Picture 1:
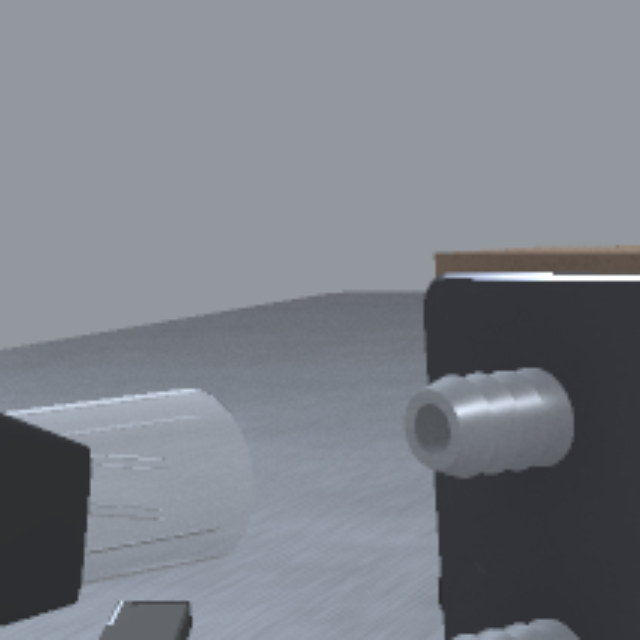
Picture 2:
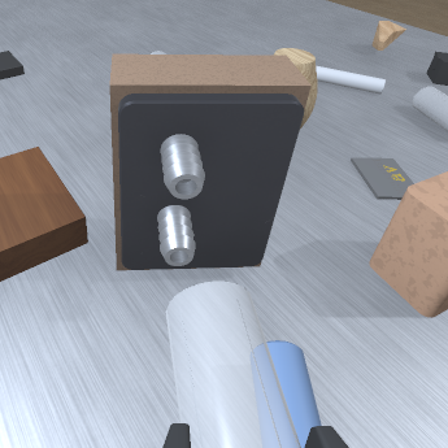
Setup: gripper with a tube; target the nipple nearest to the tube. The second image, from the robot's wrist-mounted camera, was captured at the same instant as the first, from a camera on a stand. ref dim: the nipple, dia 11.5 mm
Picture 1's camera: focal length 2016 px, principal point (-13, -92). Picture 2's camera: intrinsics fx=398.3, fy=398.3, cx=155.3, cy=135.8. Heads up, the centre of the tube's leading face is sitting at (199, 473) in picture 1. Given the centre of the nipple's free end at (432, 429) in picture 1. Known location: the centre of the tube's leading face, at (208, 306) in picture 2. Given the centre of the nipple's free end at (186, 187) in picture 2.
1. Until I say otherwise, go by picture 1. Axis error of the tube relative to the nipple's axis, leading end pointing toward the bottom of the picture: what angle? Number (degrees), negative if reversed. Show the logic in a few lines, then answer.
Leading end at (199, 473)
10 mm back along its center line: (124, 485)
If it were straight, that would be at (121, 483)
The difference has a component of 2.7 px toward the bottom of the picture
At about 10.22 px/mm, that's 2.7 / 10.22 = 0.3 mm
Its tail end leans asin(0.3 / 10) = 2° that way, so its leading end points toward the top of the picture
Final answer: -2
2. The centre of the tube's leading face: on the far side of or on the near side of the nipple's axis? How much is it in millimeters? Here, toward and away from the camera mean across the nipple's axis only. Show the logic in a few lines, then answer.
Picture 1: leading end at (199, 473), nipple at (432, 429)
Picture 2: leading end at (208, 306), nipple at (186, 187)
Let g be the gap along the axis, d the offset away from picture 1's camera, and s the offset downward in picture 1
s ≈ 1.6 mm
In picture 1 it looks 24.3 mm out along the axis: 0.72 g + 0.69 d = 24.3
In picture 2 it looks 0.3 mm across the axis (right is positive): -1.0 d - 0.05 s = 0.3
Solving: g = 34.1 mm, d = -0.4 mm
Final answer: Near side, 0.4 mm
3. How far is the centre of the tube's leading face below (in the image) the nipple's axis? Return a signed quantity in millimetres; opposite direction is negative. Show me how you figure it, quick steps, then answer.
Leading end at (199, 473), nipple at (432, 429)
Gap along the axis ≈ 33.9 mm
Pushed straight on, it lands at (436, 443)
Its miss has a component of 14.8 px toward the bottom of the picture
Scale that way ≈ 9.15 px/mm
Offset = 14.8 / 9.15 = 1.6 mm
Final answer: 1.6
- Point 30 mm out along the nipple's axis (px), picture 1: (224, 454)
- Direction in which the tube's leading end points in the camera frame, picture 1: [0.82, 0.04, 0.57]
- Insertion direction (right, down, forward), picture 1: [0.85, 0.05, 0.53]
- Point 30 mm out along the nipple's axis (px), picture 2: (203, 284)
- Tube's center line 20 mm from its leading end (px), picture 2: (235, 422)
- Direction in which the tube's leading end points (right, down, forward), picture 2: [-0.11, -0.58, 0.81]
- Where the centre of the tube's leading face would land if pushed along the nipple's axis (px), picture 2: (187, 191)
